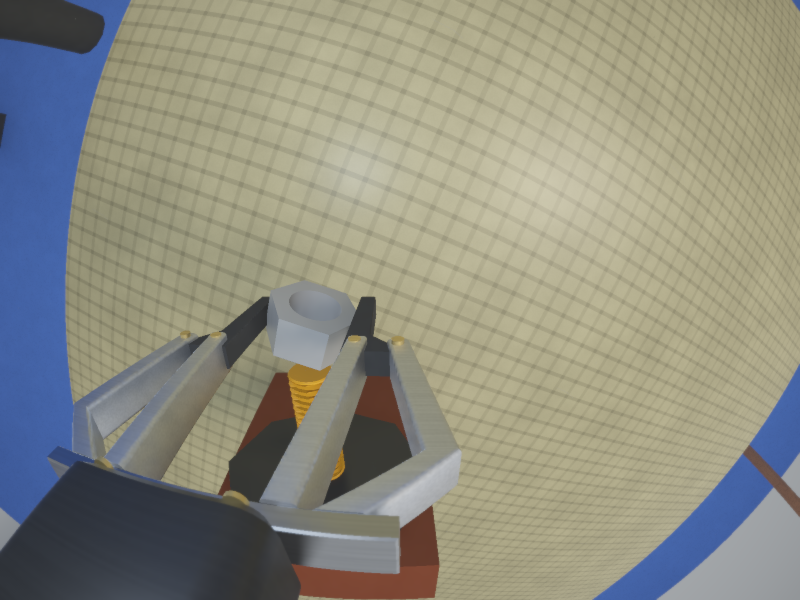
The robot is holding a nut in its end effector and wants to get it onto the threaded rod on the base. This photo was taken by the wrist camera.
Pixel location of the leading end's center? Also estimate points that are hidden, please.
(307, 339)

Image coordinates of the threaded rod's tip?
(309, 370)

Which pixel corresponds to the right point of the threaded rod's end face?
(330, 368)

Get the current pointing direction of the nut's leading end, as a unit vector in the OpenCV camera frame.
[-0.31, 0.84, 0.45]

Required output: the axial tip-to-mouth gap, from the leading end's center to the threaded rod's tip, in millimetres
18

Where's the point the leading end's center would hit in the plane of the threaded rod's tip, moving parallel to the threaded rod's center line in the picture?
(311, 370)

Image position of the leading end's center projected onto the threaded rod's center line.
(305, 339)

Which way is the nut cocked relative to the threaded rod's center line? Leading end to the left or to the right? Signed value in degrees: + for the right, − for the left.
-15

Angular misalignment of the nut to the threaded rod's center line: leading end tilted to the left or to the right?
Left

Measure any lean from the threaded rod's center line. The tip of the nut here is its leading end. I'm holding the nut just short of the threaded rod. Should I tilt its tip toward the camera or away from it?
Toward the camera.

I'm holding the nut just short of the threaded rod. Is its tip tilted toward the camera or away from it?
Away from the camera.
